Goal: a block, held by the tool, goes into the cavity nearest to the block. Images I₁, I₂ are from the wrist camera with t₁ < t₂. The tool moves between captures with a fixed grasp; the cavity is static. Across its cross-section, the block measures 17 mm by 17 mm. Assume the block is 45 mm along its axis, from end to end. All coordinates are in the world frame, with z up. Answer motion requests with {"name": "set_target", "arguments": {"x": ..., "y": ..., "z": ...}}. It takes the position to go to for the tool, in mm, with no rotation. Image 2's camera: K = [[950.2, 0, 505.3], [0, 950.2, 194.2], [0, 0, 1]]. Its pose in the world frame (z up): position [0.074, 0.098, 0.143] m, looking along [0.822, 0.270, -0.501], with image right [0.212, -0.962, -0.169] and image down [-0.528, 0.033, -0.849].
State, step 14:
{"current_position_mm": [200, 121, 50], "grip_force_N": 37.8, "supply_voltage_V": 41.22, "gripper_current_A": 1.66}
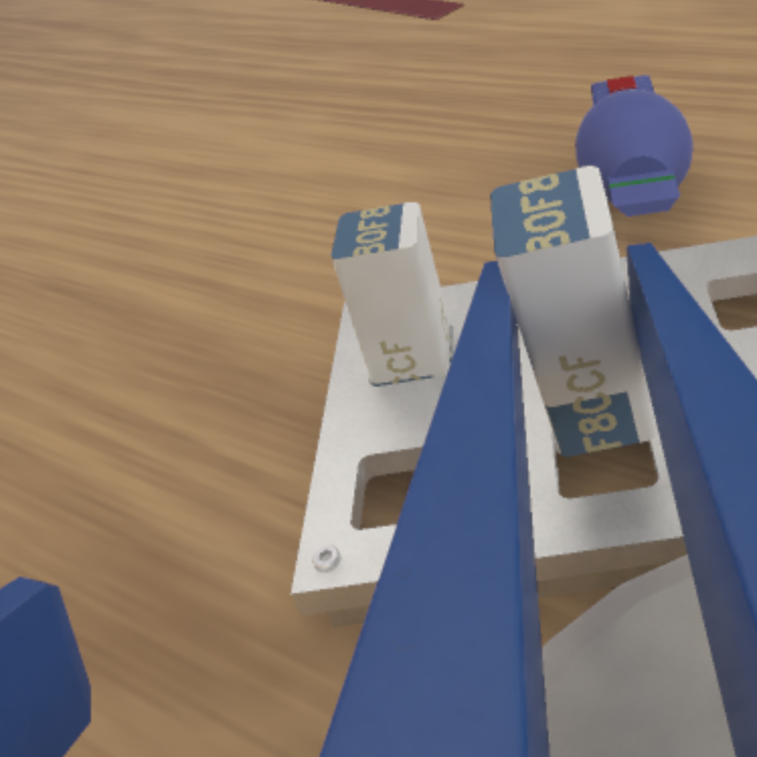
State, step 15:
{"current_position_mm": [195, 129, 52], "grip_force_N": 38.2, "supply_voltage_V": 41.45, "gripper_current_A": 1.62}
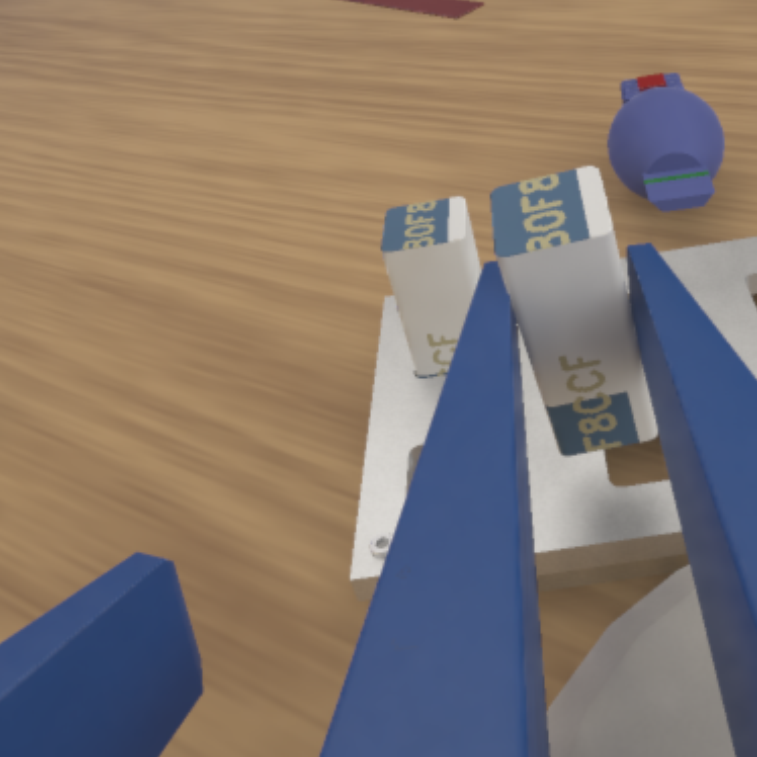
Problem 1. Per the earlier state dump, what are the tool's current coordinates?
[195, 129, 52]
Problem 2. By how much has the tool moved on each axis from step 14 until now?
[-5, 8, 2]
